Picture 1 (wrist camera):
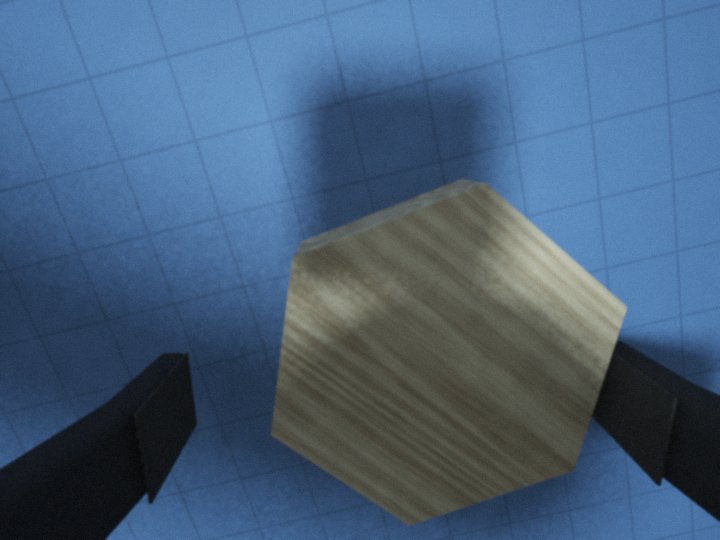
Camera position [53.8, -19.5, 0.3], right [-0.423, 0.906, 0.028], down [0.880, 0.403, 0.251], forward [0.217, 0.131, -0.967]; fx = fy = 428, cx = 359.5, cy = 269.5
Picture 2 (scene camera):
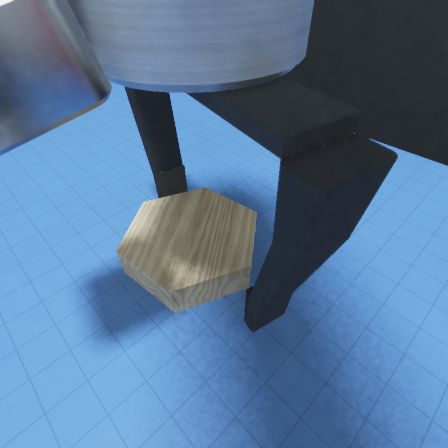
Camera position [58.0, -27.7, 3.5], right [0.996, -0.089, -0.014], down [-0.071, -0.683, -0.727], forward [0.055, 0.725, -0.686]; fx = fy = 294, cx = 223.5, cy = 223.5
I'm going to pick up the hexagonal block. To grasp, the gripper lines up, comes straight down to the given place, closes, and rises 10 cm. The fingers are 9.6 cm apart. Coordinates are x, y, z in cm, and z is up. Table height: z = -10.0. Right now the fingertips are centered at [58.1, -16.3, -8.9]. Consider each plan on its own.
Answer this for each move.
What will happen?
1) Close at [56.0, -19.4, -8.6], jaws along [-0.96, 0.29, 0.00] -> It slips out as the fingers close.
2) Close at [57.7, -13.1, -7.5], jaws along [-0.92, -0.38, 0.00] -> The fingers miss it, and close on air.
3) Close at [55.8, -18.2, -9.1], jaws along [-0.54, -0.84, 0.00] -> A finger hits the hexagonal block on the way in.
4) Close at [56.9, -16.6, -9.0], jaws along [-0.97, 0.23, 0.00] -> It's held firmly, and lifts cleanly.
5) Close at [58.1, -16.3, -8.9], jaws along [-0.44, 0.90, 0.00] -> It's held firmly, and lifts cleanly.
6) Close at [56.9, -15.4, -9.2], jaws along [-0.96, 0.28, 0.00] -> It's held firmly, and lifts cleanly.
